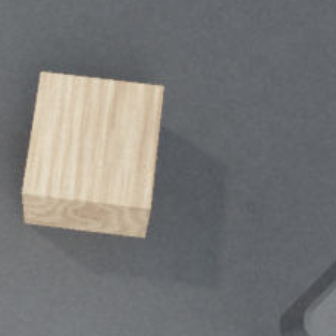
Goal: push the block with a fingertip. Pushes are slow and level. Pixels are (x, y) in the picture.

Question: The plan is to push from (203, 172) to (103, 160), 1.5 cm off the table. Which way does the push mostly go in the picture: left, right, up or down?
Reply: left

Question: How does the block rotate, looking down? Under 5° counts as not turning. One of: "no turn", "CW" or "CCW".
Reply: no turn
